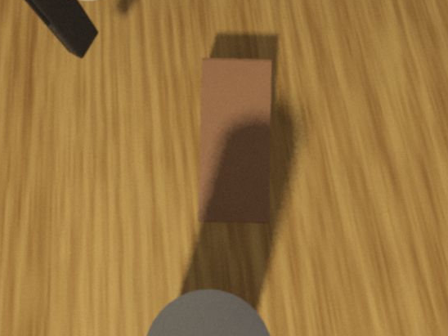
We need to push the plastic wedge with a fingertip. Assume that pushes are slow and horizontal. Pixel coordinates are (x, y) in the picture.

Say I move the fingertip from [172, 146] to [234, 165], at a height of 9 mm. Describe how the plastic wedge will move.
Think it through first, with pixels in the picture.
In the picture, it goes mostly right.
The center of mass is at [234, 123].
The push's line passes below the center of mass.
Pushing right, below the center of mass, turns it counterclockwise.
Answer: It slides, and turns counterclockwise by about 35° (seen from above).
